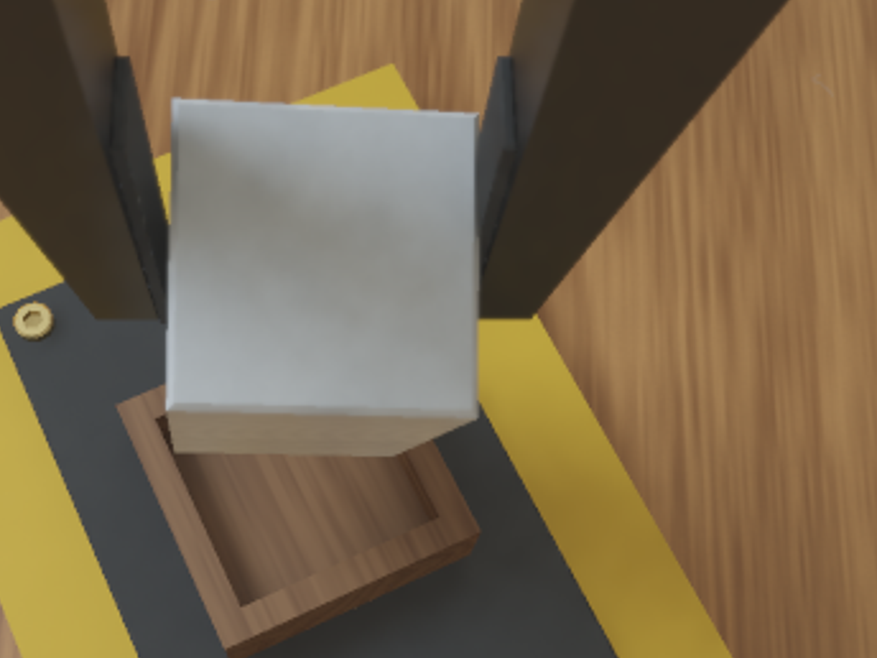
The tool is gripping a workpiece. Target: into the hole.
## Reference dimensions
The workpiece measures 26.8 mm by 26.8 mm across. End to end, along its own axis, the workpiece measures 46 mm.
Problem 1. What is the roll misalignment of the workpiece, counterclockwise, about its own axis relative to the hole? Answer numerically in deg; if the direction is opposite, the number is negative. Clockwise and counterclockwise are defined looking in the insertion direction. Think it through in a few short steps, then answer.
Across its leading end, its midline runs from (181, 343) to (387, 349)
Matched to the hole, that would run from (190, 387) to (378, 306)
So it's rolled about 25° clockwise
Answer: -25
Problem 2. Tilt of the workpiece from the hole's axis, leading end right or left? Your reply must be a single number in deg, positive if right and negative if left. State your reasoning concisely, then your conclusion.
Leading end at (285, 346)
30 mm back along its center line: (308, 296)
If it were straight, that would be at (277, 223)
The difference has a component of 26.6 px right
At about 10.08 px/mm, that's 26.6 / 10.08 = 2.6 mm
Its top leans asin(2.6 / 30) = 5° that way, so its leading end points left
Answer: -5
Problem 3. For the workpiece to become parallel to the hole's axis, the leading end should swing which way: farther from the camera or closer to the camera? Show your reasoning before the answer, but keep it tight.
Leading end at (285, 346)
30 mm back along its center line: (308, 296)
If it were straight, that would be at (277, 223)
The difference has a component of 69.0 px closer to the camera
At about 9.06 px/mm, that's 69.0 / 9.06 = 7.6 mm
Its top leans asin(7.6 / 30) = 15° that way, so its leading end points farther from the camera
Answer: Closer
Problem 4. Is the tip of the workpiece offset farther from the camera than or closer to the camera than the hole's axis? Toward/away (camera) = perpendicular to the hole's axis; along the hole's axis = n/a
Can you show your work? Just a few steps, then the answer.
Leading end at (285, 346), hole at (295, 467)
Gap along the axis ≈ 22.2 mm
Pushed straight in, it lands at (289, 411)
Its miss has a component of 56.4 px farther from the camera
Scale that way ≈ 6.71 px/mm
Offset = 56.4 / 6.71 = 8.4 mm
Answer: Farther
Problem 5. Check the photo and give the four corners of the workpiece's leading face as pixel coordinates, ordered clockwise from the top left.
(183, 240), (388, 248), (386, 451), (179, 447)
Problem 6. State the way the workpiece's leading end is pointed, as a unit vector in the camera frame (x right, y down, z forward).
[-0.10, 0.05, 0.99]
